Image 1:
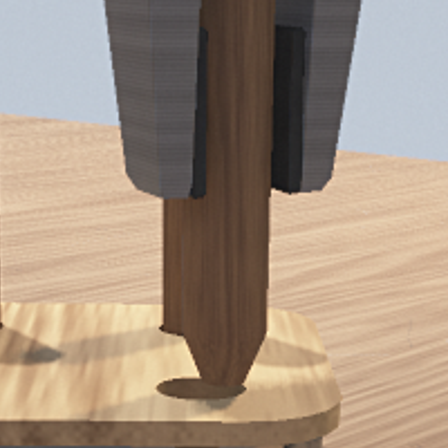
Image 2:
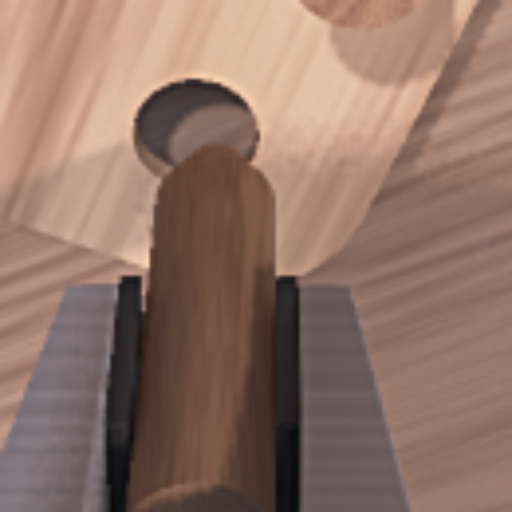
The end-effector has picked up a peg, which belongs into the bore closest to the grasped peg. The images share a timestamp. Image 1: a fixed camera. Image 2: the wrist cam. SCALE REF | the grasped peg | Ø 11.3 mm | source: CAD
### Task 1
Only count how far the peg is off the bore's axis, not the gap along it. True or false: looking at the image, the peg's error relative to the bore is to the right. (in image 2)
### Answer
True
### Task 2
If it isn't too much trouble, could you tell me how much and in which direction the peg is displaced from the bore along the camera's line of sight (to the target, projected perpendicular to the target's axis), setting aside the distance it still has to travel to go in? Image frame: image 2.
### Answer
3 mm away from the camera
